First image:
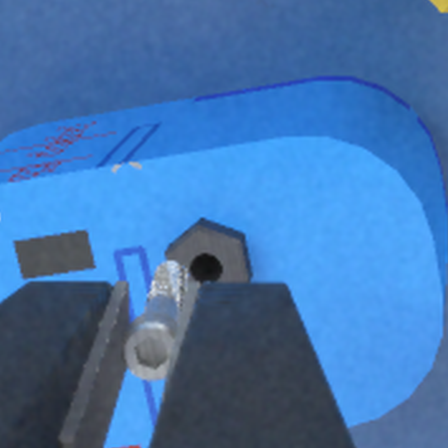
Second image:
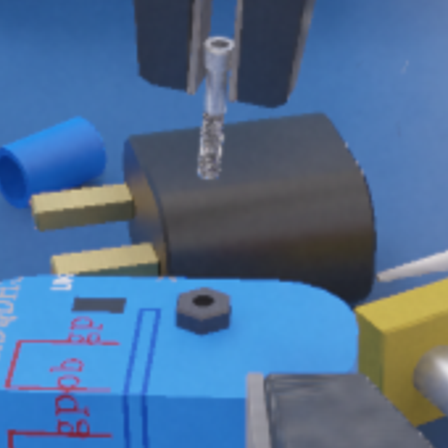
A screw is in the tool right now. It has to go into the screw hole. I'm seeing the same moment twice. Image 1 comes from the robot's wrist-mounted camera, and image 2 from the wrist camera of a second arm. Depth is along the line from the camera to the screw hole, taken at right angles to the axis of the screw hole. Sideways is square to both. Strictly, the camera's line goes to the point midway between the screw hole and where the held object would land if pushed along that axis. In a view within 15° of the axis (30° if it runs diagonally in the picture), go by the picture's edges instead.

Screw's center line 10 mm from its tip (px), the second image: (214, 110)
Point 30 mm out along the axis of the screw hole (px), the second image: (199, 109)
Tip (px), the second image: (208, 174)
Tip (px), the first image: (171, 276)
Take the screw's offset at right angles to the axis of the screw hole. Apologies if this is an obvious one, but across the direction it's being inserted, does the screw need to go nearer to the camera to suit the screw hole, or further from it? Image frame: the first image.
further
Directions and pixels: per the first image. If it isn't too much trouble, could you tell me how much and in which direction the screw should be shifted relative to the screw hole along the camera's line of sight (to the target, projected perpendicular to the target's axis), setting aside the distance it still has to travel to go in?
4 mm away from the camera
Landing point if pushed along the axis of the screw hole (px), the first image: (203, 223)
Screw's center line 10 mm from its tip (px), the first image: (162, 312)
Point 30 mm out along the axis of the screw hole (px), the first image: (148, 374)
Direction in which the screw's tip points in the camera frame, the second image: [-0.07, 0.79, 0.61]
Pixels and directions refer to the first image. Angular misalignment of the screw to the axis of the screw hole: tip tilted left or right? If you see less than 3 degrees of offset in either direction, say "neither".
Left
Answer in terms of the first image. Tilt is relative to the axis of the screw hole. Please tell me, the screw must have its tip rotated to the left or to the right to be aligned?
To the right.
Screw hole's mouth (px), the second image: (203, 300)
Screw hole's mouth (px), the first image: (206, 269)
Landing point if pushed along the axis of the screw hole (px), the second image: (210, 284)
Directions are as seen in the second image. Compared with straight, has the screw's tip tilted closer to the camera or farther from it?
Farther from the camera.
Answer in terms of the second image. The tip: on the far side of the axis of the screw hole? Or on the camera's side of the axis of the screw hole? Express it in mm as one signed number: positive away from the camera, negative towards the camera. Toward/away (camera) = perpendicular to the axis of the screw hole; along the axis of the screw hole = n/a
4
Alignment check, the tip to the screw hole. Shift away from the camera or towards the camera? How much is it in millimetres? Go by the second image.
4 mm towards
